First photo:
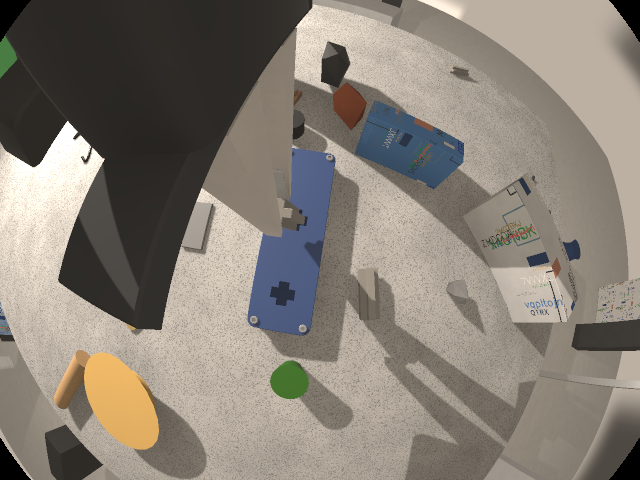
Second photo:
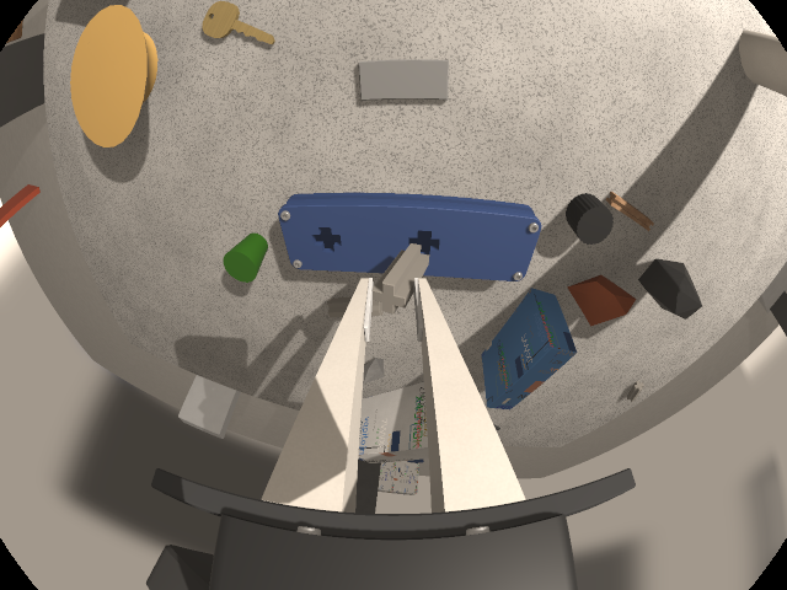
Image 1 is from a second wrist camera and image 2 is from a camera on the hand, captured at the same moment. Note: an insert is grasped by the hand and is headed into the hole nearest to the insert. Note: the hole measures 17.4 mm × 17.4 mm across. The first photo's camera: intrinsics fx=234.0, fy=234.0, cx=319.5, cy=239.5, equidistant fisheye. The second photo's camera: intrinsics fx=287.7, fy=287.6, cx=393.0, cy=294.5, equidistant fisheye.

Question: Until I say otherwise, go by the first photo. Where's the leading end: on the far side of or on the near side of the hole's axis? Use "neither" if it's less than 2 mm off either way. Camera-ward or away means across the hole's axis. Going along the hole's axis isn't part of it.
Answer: near side

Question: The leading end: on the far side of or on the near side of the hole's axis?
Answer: near side

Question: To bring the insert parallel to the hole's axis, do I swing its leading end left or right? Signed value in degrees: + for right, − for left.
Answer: -11

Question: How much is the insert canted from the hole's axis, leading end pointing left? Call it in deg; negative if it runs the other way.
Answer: -11

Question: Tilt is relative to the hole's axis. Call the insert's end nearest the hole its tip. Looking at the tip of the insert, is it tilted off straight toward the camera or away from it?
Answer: Away

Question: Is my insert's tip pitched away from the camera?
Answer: Yes.

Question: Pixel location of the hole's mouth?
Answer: x=295, y=219

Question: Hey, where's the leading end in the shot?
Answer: x=294, y=219

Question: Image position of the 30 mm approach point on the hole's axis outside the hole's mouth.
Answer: x=294, y=204

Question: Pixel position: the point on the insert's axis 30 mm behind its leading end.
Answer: x=283, y=214

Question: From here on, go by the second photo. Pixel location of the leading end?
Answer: x=415, y=256

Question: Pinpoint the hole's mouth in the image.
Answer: x=423, y=244

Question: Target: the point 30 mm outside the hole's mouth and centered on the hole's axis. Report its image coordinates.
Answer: x=423, y=278

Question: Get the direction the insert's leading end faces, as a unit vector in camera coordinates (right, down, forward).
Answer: [0.35, -0.55, 0.76]

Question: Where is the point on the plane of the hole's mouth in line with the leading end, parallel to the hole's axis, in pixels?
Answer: x=416, y=243

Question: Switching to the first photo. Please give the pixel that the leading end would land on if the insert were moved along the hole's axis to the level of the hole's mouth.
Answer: x=294, y=225

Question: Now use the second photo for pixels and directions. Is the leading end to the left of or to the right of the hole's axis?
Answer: left
